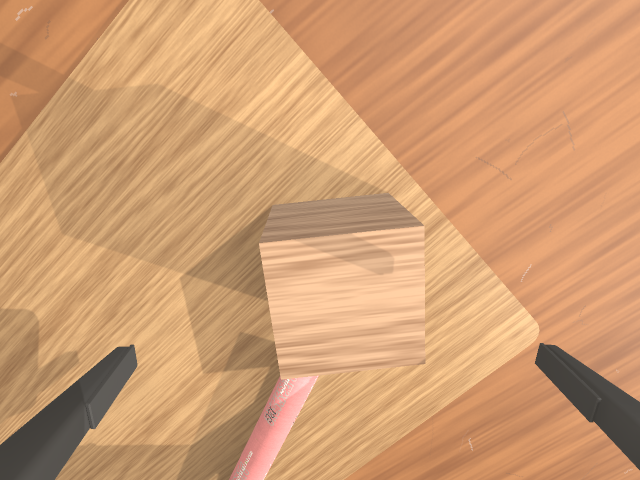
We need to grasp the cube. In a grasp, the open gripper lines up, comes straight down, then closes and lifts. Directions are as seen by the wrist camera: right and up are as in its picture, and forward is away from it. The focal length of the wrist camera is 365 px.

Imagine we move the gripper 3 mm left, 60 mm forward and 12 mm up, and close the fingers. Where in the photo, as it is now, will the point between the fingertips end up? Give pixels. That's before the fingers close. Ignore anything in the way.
(325, 280)

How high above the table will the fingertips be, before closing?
8 mm

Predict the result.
It's held firmly, and lifts cleanly.

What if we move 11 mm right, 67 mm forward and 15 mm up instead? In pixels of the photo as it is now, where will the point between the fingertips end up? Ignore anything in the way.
(357, 271)

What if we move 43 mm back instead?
(359, 447)

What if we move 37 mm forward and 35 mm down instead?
(335, 417)

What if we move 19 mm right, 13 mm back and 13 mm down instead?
(430, 430)

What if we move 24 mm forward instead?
(337, 330)

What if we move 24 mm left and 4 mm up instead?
(248, 339)

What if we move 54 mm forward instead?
(333, 312)

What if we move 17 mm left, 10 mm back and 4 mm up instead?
(270, 348)
